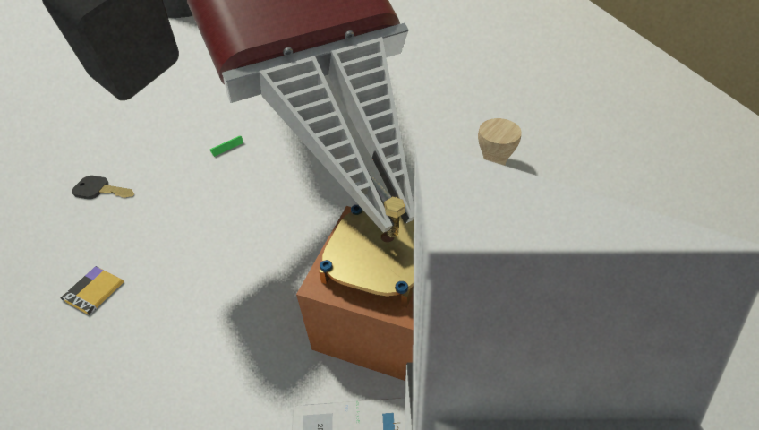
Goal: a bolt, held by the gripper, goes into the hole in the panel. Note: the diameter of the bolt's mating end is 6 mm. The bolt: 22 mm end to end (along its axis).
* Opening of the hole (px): [387, 237]
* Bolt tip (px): [392, 233]
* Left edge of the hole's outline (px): [380, 237]
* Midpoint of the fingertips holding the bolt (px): [399, 224]
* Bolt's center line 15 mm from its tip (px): [393, 213]
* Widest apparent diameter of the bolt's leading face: 11 px
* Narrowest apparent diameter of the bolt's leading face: 9 px
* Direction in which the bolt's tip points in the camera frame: [-0.02, 0.67, 0.74]
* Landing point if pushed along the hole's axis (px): [392, 240]
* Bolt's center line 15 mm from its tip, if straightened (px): [392, 213]
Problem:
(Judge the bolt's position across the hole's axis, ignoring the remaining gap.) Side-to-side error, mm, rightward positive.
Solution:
2.7 mm
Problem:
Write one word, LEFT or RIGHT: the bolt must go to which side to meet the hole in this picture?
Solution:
LEFT
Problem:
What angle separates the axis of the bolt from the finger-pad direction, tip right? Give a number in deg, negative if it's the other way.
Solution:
-2
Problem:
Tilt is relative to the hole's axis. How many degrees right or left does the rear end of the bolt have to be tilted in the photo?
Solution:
3° left.
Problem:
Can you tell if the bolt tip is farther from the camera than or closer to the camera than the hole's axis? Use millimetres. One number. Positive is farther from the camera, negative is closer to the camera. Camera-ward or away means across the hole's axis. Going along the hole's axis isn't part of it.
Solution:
-2.3
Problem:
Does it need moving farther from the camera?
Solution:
Yes.
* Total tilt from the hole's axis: 3°
